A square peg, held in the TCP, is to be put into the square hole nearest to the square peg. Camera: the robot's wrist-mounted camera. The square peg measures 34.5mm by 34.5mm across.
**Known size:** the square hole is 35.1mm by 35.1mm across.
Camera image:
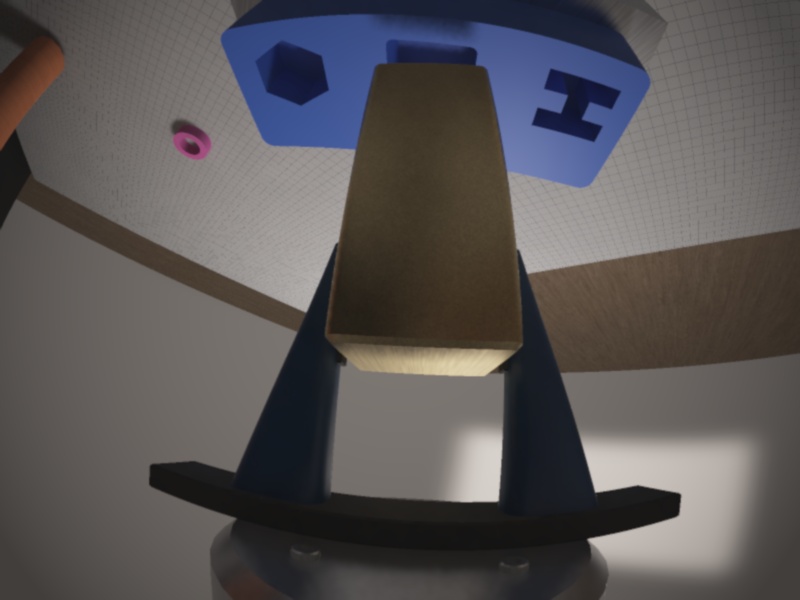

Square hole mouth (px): (429, 78)
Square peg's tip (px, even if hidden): (430, 104)
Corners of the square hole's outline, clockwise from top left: (385, 39), (478, 48), (467, 116), (389, 106)
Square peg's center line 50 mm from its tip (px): (428, 226)
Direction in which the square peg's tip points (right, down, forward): [0.06, -0.94, 0.35]
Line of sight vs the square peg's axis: 36.5°
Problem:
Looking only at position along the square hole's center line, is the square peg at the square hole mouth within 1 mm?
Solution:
No
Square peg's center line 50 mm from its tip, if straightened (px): (403, 223)
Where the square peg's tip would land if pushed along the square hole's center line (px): (440, 63)
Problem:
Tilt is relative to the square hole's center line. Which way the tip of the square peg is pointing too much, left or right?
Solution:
It points too much to the left.
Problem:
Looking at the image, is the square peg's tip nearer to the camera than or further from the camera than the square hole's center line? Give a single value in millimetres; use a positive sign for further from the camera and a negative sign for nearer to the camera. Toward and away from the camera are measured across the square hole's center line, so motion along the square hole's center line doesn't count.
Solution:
-8.3
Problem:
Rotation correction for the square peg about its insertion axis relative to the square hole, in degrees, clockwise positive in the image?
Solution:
+1.8
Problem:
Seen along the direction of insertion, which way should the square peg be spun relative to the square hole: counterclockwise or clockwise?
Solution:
It should be spun clockwise.
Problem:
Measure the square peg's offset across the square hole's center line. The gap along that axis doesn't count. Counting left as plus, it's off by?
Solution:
-2.6 mm
